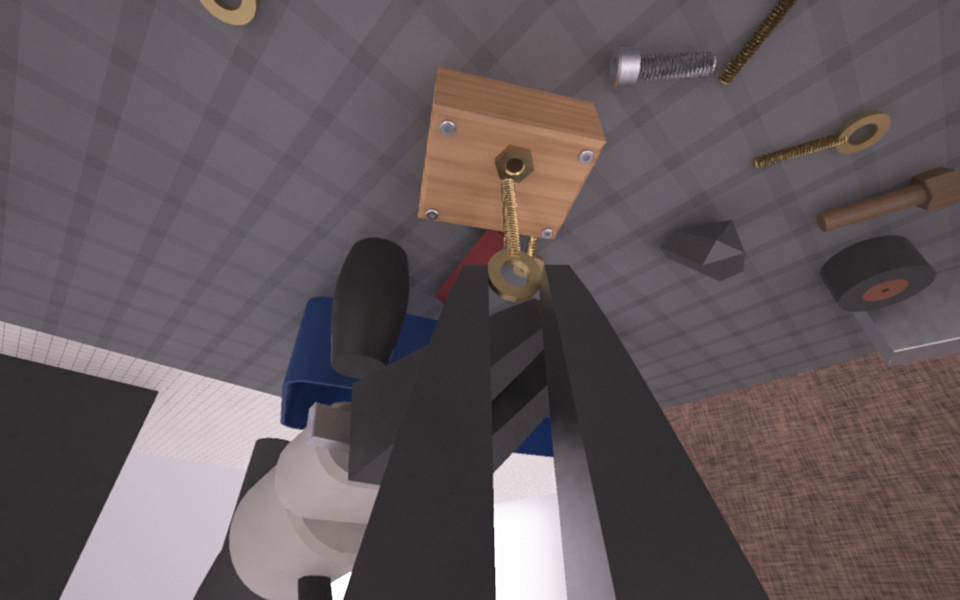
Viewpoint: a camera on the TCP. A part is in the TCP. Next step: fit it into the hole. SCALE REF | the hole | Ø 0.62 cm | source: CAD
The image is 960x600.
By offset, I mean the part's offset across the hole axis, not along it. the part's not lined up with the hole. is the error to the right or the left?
to the left
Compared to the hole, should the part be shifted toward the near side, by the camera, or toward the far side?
Toward the near side, 3 mm.
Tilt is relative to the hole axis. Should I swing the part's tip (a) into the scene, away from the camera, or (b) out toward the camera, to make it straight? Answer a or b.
a
